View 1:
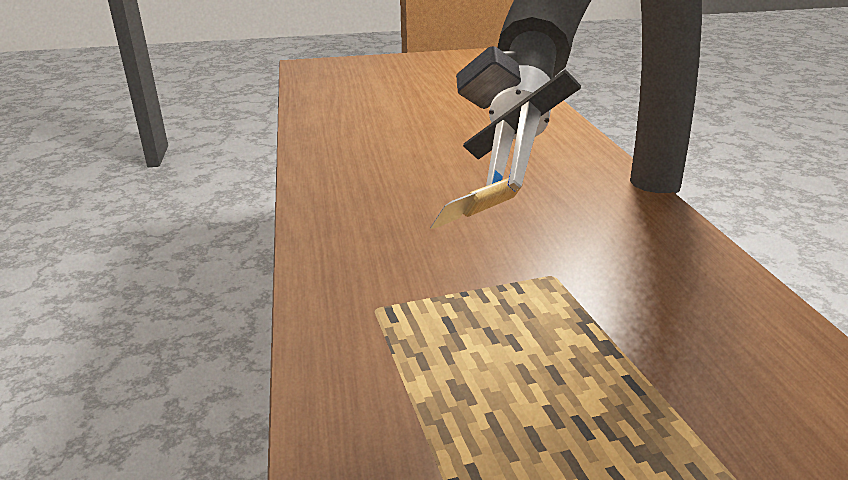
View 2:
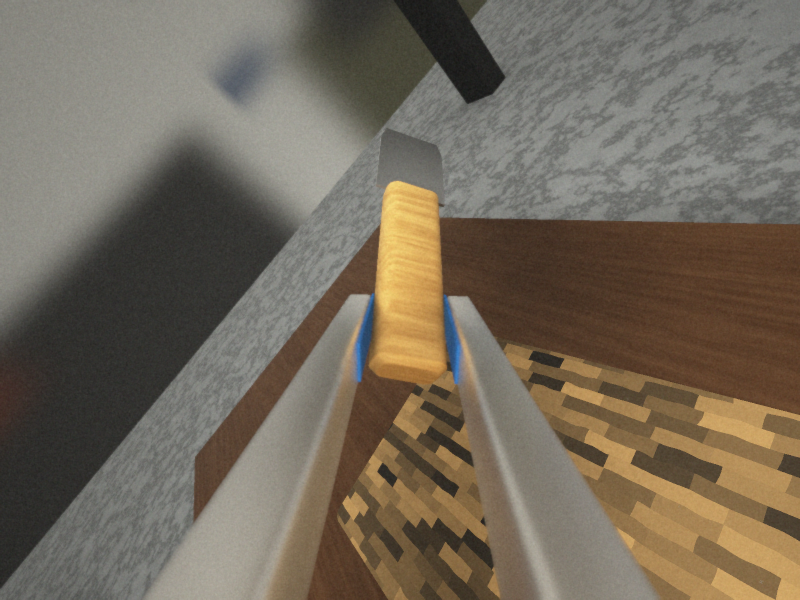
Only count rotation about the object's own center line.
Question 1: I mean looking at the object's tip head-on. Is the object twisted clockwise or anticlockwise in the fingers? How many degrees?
20° anticlockwise
